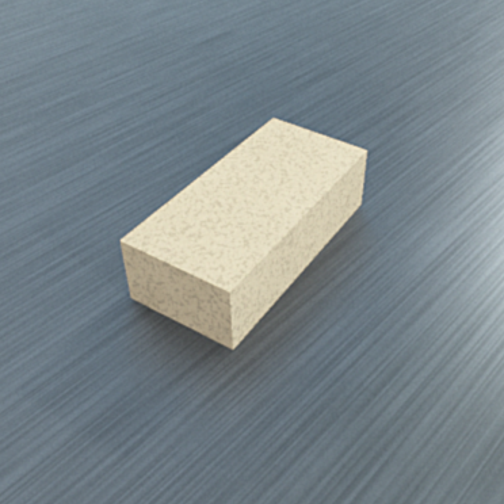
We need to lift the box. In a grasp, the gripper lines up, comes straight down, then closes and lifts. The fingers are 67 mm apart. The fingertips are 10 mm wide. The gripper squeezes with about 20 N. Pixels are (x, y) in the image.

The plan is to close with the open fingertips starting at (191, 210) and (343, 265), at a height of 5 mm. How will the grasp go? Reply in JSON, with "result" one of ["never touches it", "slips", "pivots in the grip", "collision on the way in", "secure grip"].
{"result": "secure grip"}
